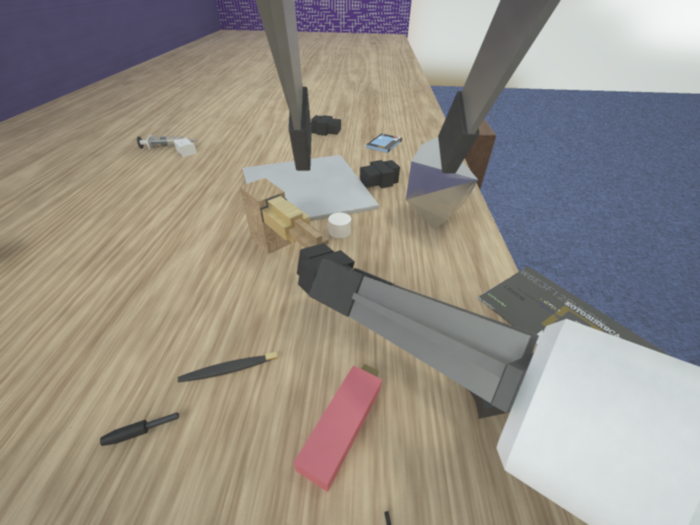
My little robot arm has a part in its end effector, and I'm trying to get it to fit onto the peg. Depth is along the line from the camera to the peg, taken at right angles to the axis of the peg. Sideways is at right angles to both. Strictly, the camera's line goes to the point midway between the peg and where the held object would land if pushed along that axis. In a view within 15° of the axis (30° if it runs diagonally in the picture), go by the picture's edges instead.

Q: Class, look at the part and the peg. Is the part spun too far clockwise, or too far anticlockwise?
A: clockwise
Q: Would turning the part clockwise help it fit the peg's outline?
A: No.
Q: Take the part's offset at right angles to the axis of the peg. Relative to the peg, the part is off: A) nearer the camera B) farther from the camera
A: A
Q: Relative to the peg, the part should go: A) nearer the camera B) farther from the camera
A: B
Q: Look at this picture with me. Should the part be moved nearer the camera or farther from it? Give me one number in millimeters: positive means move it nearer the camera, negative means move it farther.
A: -6.4 mm
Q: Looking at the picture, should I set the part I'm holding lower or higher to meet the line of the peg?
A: higher
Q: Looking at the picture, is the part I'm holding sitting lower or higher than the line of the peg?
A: lower
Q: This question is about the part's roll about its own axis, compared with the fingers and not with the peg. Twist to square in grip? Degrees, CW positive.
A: +28°
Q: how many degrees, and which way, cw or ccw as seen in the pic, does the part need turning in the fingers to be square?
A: 28° cw
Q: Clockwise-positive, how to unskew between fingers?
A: +28°
